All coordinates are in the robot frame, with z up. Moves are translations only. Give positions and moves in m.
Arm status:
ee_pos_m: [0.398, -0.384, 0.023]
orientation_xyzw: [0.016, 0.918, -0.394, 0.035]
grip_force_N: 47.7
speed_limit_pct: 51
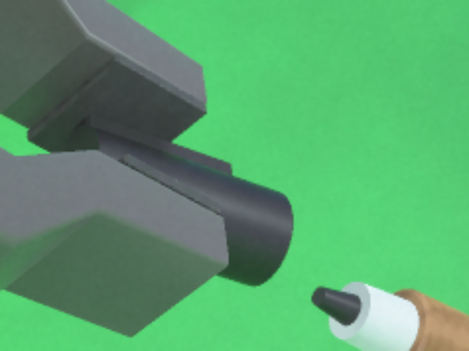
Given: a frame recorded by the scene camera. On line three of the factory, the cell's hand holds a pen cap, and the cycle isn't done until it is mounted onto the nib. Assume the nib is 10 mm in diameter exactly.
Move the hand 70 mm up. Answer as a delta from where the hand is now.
[0.000, 0.000, 0.070]
